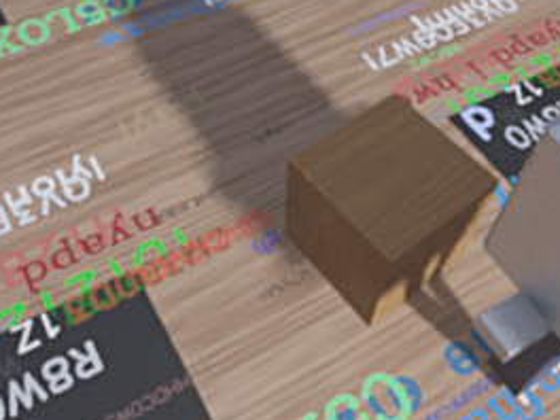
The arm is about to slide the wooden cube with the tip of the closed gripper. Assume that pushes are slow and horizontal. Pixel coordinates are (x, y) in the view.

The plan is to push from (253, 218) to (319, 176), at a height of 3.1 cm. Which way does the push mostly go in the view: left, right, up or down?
right

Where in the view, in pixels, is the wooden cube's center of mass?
(382, 209)

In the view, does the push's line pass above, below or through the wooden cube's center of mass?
Above it

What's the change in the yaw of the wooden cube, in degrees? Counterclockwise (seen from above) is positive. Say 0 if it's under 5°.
-26
